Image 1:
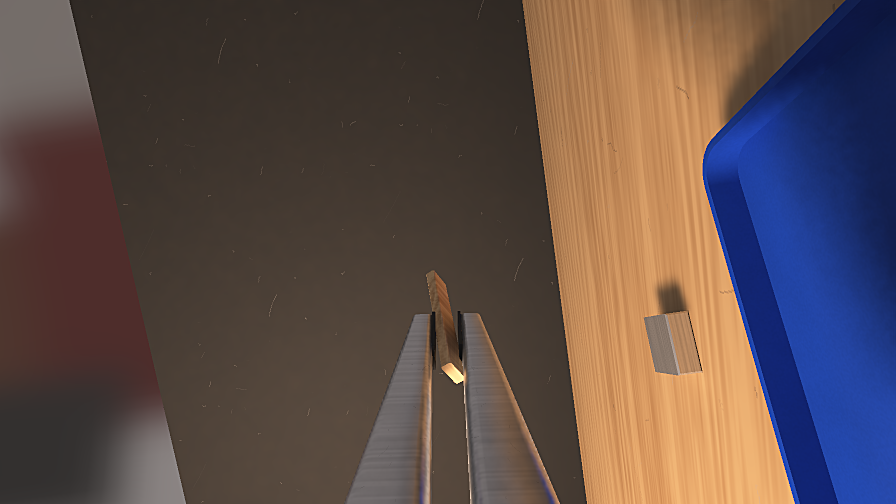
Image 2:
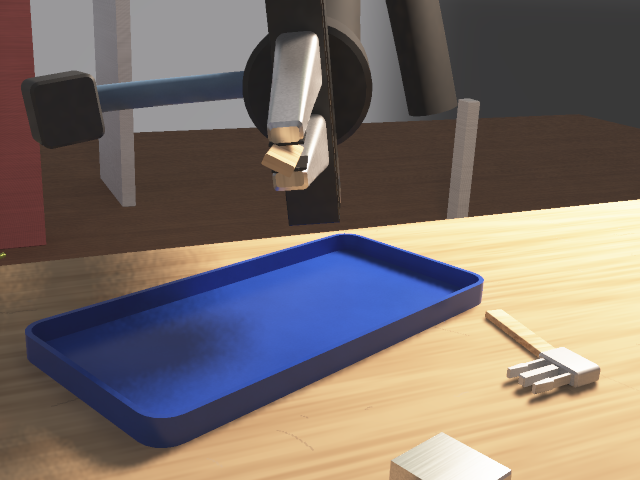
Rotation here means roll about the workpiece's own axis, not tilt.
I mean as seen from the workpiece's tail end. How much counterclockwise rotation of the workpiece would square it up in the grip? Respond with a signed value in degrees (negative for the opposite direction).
-31
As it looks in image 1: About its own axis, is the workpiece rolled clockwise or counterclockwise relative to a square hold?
Counterclockwise
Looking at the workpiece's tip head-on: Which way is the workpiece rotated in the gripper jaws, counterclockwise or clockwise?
Clockwise
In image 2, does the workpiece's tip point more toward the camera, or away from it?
Toward
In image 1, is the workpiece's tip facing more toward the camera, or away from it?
Away
